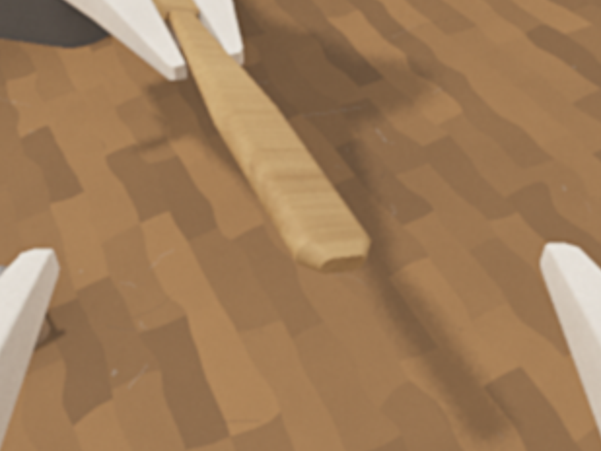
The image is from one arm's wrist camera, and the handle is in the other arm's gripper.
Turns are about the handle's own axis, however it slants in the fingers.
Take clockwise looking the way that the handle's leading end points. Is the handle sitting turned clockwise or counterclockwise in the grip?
counterclockwise

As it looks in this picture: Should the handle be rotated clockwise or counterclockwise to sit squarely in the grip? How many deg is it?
counterclockwise, 18°

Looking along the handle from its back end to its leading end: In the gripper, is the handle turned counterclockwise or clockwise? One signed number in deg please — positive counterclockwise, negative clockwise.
+18
